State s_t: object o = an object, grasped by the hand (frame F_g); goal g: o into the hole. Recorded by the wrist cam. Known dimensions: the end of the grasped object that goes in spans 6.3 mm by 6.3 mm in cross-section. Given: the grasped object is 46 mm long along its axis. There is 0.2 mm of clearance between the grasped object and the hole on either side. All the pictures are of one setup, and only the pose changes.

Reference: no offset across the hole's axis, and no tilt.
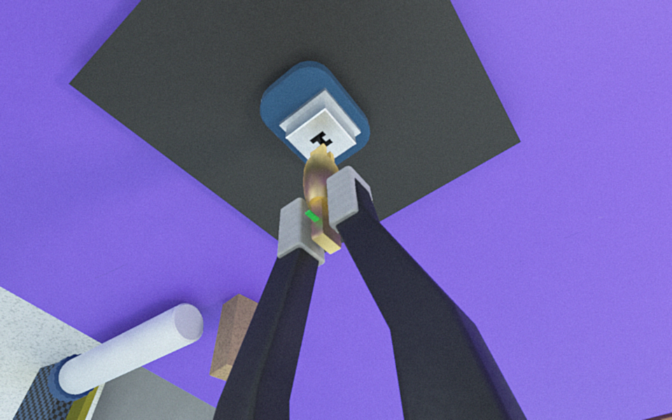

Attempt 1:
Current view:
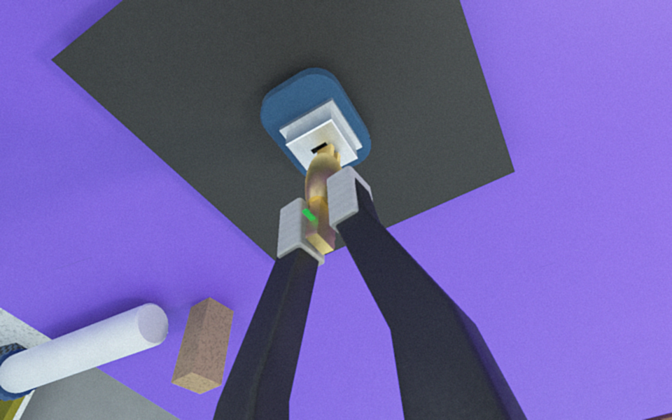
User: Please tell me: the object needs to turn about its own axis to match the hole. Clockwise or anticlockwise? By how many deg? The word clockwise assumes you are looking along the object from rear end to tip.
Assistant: 4° clockwise

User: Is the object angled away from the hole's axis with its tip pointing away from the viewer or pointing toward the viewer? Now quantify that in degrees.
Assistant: 0°
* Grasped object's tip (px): (329, 152)
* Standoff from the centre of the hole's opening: 0.6 mm

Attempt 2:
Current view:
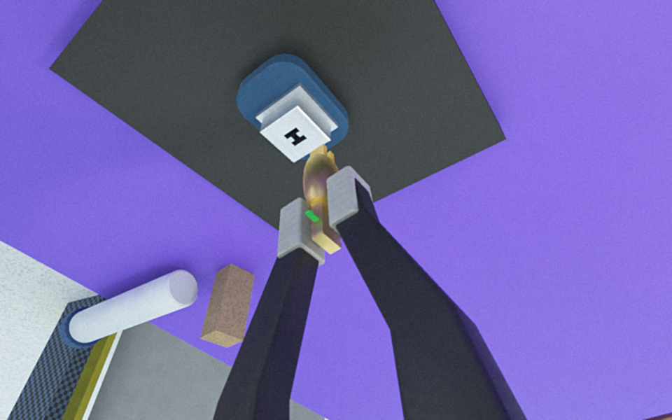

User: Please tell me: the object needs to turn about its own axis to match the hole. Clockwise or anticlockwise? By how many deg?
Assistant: 0°

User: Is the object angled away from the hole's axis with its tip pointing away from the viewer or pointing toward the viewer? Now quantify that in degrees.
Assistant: 7° away

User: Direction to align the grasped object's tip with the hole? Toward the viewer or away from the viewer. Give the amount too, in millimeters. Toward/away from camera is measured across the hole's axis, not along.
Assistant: 1.4 mm away
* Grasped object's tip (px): (321, 153)
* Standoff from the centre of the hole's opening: 9.6 mm

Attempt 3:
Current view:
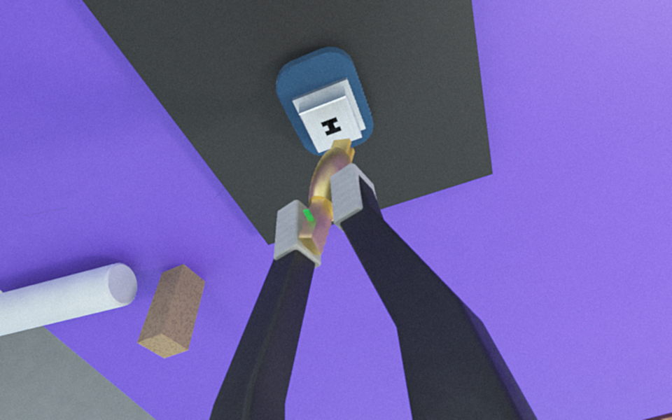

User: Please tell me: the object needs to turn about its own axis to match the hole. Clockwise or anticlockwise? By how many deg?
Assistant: 3° anticlockwise

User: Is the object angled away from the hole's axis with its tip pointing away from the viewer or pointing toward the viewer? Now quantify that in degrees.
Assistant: 5° toward

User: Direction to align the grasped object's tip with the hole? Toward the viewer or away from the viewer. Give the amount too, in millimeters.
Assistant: 1.1 mm away
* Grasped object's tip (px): (344, 145)
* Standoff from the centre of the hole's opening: 16.5 mm

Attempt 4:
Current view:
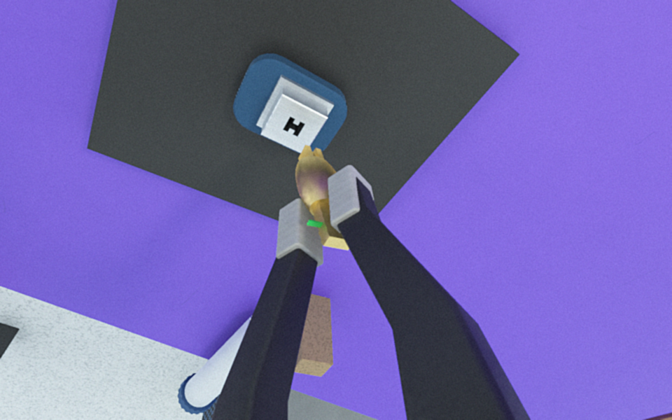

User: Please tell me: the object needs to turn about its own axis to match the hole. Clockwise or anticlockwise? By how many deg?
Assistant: 3° clockwise

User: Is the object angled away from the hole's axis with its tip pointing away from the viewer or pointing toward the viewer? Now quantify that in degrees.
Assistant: 0°

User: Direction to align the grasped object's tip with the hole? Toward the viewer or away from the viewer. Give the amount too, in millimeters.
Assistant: 2.6 mm toward
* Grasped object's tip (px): (309, 153)
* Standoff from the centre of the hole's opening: 14.3 mm

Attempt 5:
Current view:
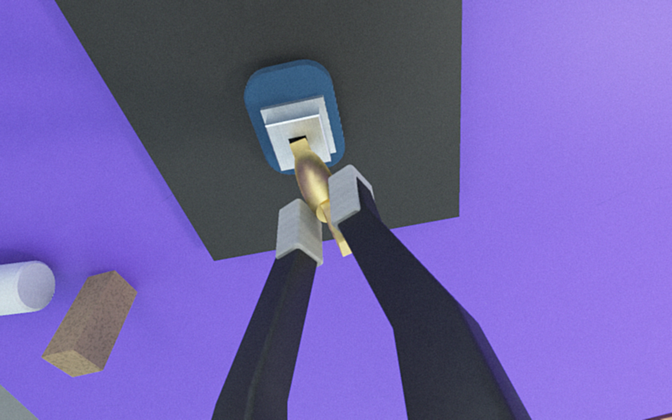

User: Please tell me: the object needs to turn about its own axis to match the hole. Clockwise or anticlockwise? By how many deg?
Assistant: 1° clockwise

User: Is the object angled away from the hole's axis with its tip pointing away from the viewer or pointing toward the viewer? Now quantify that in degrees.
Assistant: 9° toward

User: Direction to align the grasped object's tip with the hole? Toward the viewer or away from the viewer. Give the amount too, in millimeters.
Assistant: 0.0 mm
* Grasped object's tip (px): (299, 147)
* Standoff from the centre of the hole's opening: 1.7 mm
